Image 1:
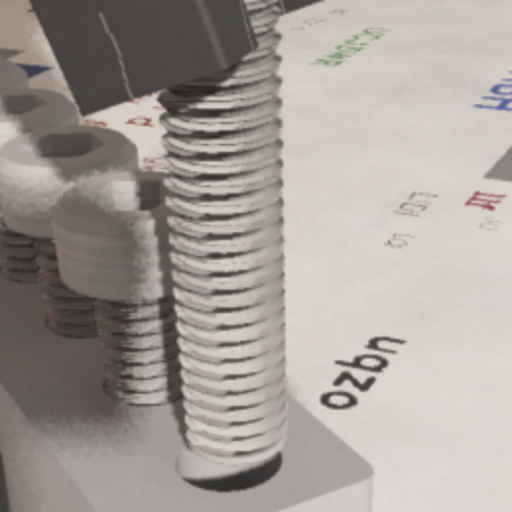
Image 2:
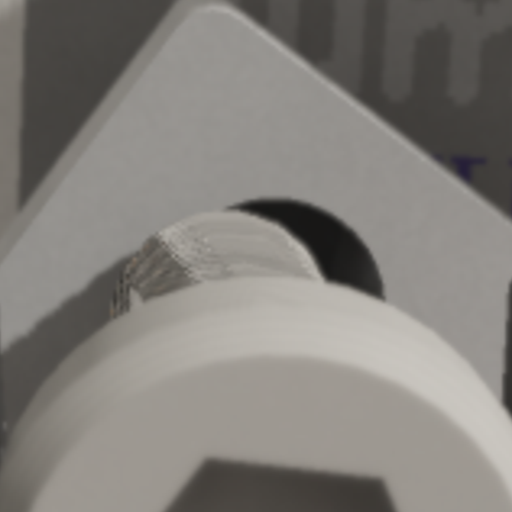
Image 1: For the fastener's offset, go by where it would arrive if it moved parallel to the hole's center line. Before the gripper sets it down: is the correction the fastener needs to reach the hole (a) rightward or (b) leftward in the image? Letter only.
b
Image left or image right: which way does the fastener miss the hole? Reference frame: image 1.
Image right
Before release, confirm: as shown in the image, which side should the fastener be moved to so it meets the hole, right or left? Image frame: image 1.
Left
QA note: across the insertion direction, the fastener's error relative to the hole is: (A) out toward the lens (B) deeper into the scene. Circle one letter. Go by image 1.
B
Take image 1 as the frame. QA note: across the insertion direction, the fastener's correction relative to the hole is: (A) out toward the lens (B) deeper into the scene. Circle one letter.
A
